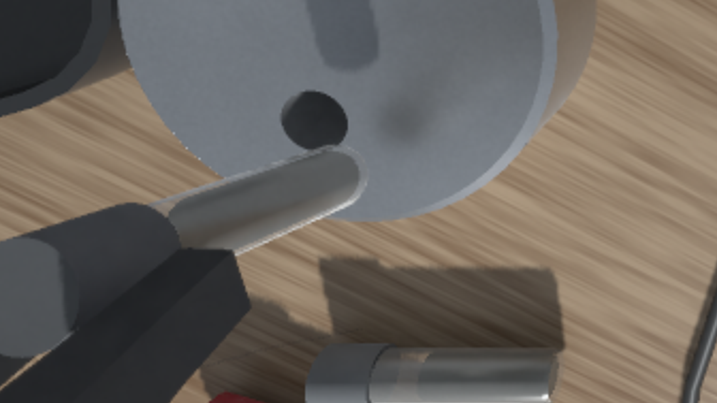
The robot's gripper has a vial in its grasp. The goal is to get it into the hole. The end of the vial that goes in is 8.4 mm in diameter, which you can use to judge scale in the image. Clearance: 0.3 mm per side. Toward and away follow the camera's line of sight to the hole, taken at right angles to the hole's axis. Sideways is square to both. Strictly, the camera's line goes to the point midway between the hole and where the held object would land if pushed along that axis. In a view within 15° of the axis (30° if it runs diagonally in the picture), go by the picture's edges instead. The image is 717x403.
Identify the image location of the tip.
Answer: (339, 174)

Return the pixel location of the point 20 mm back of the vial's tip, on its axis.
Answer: (208, 225)

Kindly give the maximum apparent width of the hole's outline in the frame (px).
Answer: 69 px

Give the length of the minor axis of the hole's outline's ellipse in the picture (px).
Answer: 58 px

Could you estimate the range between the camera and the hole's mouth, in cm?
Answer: 13.9 cm

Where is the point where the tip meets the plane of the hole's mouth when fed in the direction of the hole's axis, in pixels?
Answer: (372, 149)

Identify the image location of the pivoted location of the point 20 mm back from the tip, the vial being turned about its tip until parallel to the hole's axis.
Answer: (223, 262)

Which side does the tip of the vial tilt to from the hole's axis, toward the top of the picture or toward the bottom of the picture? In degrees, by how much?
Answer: down, 11.9 deg

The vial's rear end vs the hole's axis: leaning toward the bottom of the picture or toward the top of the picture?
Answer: up

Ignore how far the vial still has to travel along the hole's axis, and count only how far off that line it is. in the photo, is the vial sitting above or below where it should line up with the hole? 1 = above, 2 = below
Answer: 2

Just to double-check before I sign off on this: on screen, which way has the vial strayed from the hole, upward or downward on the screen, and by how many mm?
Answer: Downward, 8 mm

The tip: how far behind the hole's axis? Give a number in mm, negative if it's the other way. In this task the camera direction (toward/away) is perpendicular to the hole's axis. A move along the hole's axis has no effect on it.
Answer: -4
